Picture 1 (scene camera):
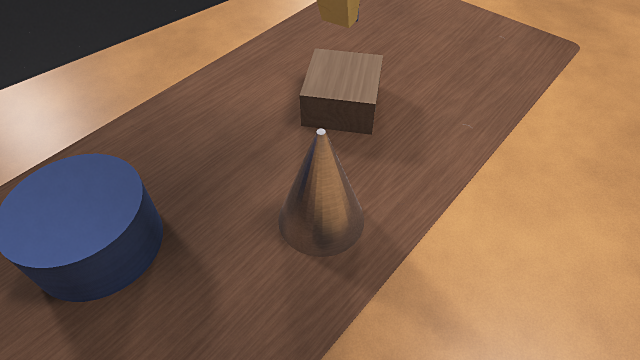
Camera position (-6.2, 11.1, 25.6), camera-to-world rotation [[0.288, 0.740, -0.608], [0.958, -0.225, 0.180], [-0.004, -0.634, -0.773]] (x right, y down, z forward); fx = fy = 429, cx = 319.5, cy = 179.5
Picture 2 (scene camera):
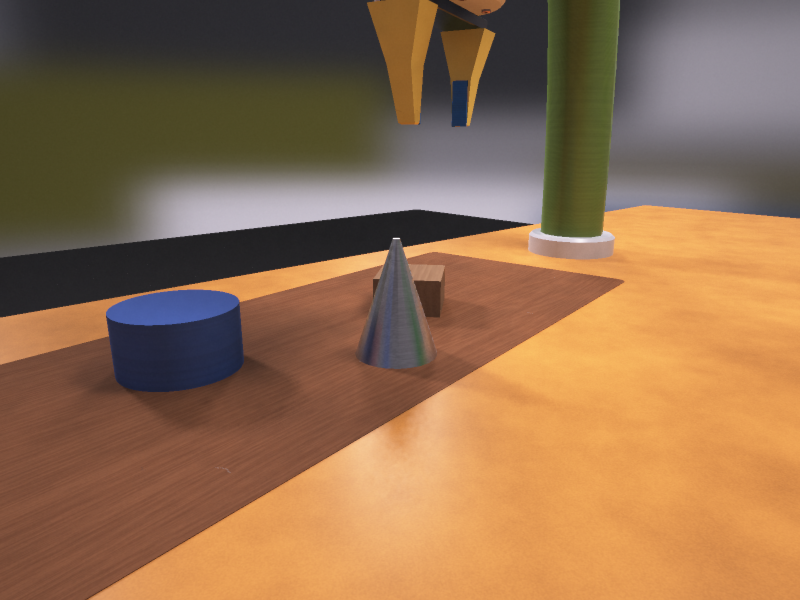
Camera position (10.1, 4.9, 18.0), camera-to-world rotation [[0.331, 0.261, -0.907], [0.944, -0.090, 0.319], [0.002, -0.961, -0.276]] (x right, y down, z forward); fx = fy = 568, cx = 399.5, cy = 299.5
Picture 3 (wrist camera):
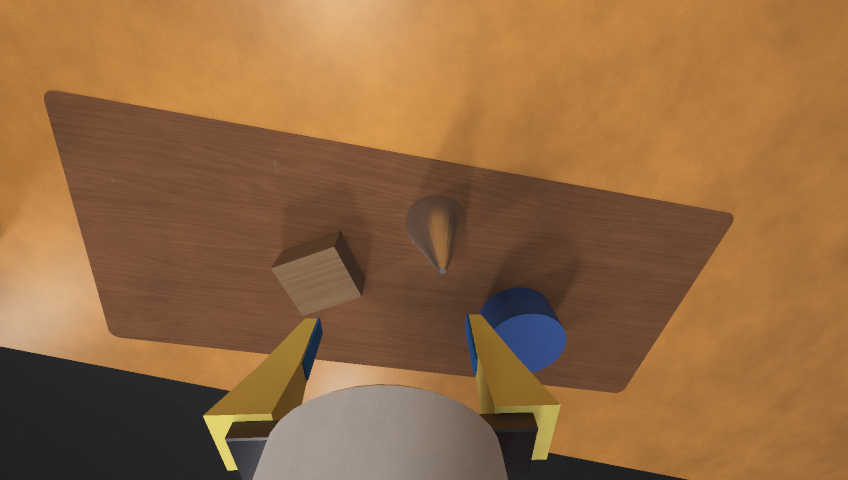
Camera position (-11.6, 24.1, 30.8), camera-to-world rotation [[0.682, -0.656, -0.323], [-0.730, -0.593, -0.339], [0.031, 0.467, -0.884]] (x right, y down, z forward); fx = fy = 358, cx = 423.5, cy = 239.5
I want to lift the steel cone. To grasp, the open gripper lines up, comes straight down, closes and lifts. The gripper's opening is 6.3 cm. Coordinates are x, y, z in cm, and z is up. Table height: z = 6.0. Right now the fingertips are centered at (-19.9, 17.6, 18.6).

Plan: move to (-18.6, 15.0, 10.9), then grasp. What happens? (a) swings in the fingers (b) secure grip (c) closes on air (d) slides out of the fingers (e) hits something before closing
b

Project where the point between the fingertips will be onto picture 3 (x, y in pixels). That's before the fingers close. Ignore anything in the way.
(444, 251)

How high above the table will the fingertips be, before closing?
4.9 cm

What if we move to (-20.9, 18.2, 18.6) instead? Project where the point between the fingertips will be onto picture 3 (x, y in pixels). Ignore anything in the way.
(369, 329)

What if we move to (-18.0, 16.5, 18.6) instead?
(443, 311)
